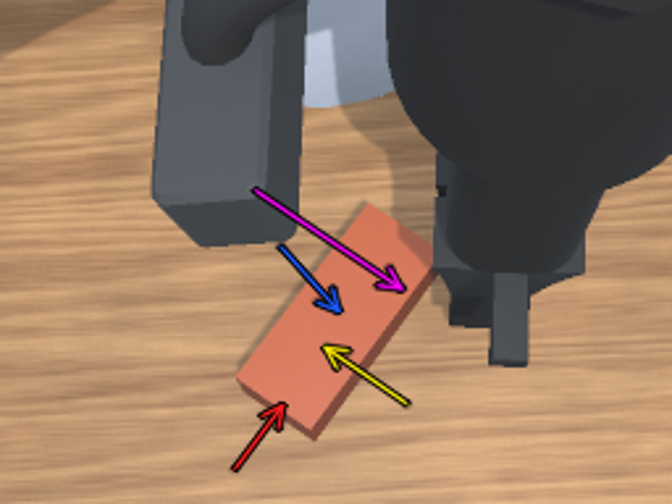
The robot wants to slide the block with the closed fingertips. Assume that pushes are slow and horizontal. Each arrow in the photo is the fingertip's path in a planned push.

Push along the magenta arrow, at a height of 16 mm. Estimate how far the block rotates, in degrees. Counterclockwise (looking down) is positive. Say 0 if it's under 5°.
-46
